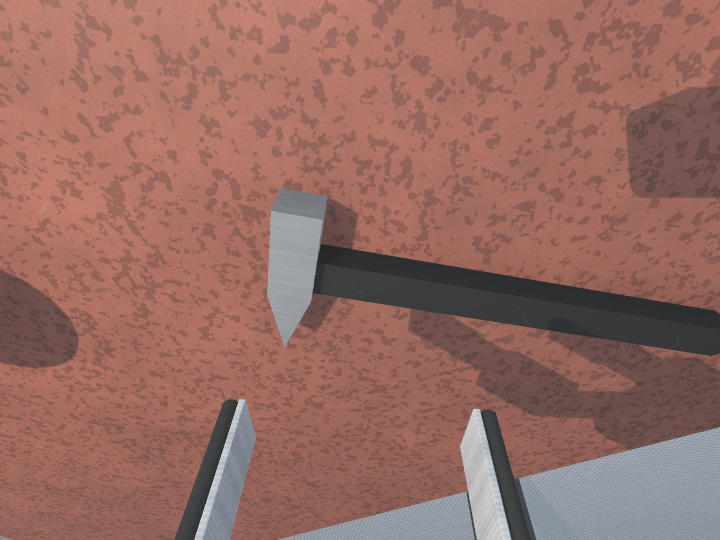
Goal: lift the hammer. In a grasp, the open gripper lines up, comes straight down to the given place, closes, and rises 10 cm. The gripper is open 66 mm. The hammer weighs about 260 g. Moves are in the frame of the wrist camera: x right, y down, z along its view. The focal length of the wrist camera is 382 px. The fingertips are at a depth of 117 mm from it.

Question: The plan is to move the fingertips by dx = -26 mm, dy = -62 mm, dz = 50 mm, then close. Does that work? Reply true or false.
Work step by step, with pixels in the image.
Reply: Open fingertips: (224, 234) and (374, 239)
Their height above the table: 16 mm
Way in: clear.
The fingers overlap it by 5 mm from their tips.
Width at the pads: 24 mm
Once gripped, the pads press on it head-on.
Weight: about 260 g
Center of mass: (332, 269), 26 mm horizontally from the middle of where it's gripped
The pads can hold that.
Answer: true

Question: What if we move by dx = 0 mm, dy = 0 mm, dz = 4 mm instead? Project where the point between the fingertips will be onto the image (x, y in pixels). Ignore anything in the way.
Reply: (358, 418)

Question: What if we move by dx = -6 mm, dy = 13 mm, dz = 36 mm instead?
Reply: (344, 418)

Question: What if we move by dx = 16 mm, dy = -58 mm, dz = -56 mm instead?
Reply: (454, 204)
